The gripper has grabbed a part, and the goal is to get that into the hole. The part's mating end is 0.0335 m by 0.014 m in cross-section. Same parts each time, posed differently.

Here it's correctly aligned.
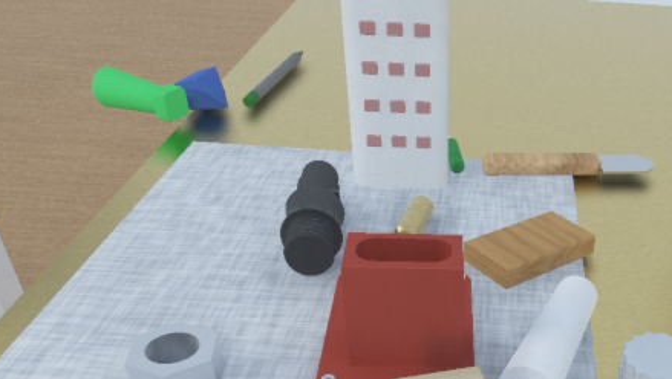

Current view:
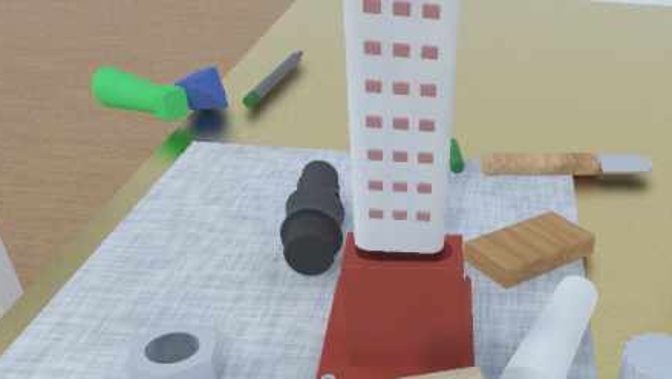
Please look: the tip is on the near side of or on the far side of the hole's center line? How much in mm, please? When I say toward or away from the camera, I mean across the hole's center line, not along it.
2.8 mm to the near side
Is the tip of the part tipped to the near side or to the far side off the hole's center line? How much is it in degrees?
10° to the far side
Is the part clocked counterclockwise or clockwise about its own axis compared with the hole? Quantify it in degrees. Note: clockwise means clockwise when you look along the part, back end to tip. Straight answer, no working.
2° counterclockwise

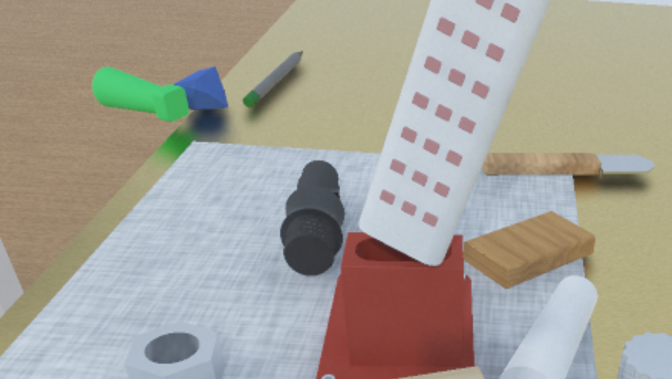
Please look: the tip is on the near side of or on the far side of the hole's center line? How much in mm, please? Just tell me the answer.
9.7 mm to the near side
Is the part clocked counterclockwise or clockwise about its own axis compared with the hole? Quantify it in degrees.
19° clockwise

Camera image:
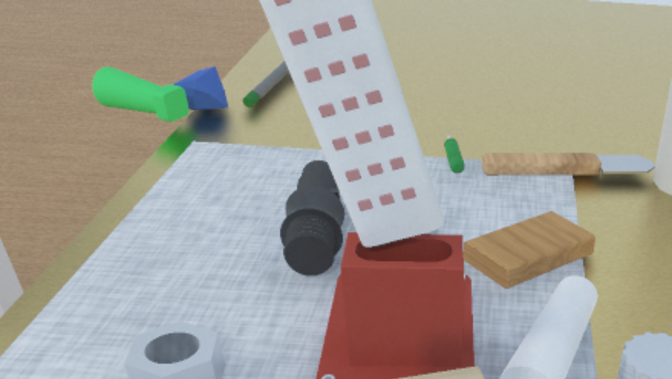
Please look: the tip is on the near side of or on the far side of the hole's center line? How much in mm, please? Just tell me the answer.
5.6 mm to the far side
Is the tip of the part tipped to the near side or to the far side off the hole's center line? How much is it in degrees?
3° to the near side
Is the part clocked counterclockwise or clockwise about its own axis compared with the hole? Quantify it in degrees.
0°

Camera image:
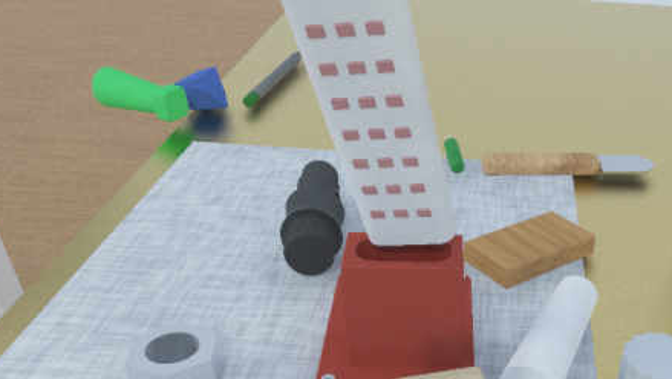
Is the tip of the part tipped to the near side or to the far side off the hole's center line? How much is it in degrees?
19° to the far side
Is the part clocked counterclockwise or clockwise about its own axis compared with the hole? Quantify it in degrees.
6° clockwise

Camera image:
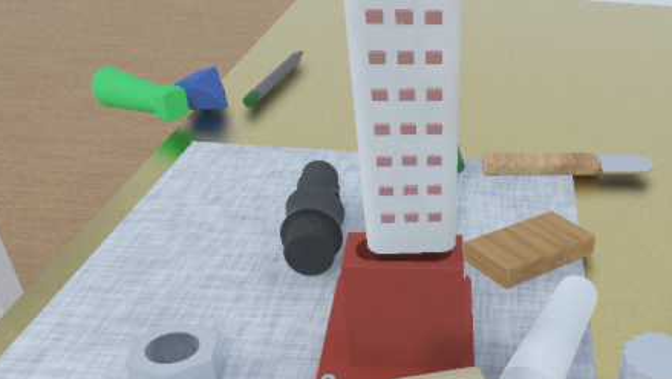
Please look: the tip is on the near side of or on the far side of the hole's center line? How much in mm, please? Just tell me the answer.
1.2 mm to the near side
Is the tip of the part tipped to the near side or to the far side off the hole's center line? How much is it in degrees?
11° to the far side
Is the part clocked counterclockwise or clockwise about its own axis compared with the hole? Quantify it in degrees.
5° counterclockwise

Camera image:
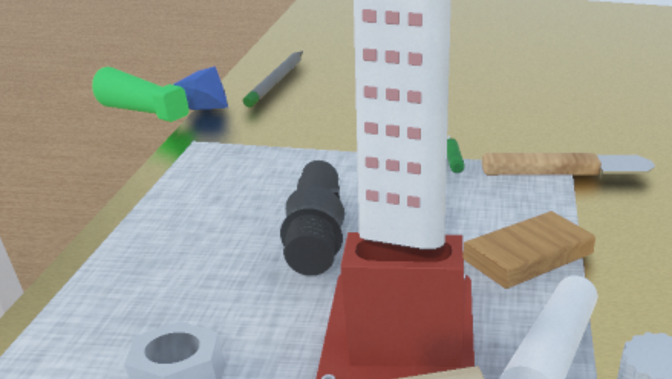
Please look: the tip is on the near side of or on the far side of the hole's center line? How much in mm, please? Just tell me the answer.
0.5 mm to the far side
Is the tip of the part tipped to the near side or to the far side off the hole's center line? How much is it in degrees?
13° to the near side
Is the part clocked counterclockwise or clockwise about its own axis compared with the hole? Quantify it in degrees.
23° clockwise

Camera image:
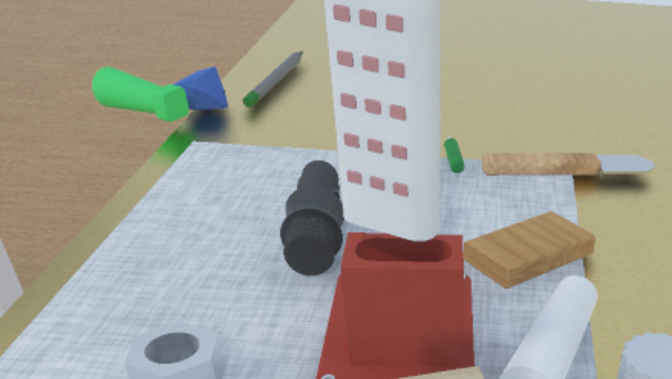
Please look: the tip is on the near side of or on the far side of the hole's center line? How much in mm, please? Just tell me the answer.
29.2 mm to the near side
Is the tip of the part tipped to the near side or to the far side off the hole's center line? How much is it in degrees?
0°
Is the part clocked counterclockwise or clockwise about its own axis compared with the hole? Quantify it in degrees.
27° clockwise
